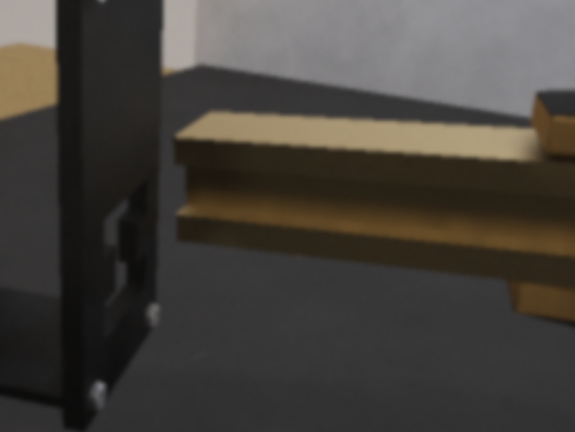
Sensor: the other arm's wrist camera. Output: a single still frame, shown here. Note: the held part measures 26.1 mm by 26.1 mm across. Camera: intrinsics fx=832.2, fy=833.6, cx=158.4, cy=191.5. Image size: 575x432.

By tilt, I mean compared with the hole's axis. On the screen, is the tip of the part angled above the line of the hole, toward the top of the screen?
No
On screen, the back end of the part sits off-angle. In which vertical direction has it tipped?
Up
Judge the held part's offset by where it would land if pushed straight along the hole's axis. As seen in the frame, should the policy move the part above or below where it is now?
Below
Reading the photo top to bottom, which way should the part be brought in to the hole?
Toward the bottom
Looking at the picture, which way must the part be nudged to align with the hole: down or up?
Down
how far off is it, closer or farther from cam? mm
farther, 26.3 mm
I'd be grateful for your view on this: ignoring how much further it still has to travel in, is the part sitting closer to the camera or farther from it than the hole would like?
farther
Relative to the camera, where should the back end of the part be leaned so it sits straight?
Away from the camera
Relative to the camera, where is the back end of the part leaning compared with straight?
Toward the camera
